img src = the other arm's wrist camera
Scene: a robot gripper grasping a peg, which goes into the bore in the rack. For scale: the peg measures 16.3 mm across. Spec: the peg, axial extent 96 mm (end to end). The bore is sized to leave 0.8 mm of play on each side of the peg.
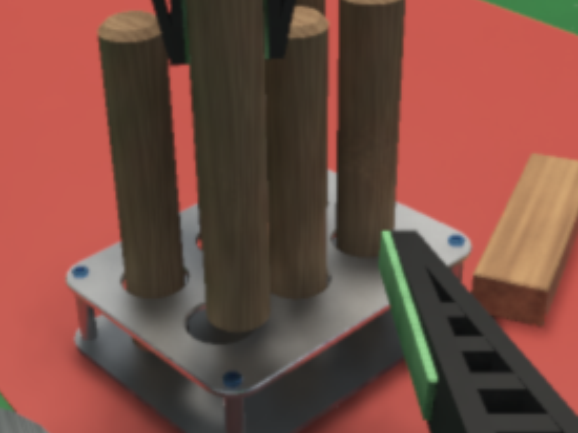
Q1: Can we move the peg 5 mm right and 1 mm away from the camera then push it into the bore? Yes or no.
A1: No. That move goes the wrong way. Shift the peg 5 mm left and 1 mm away from the camera. Then push it straight in.
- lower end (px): [238, 317]
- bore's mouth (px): [220, 321]
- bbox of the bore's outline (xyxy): [185, 300, 255, 343]
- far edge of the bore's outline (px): [219, 300]
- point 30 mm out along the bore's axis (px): [215, 222]
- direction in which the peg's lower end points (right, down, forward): [0.06, 0.84, 0.54]
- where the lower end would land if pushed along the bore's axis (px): [238, 321]
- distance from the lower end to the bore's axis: 5 mm
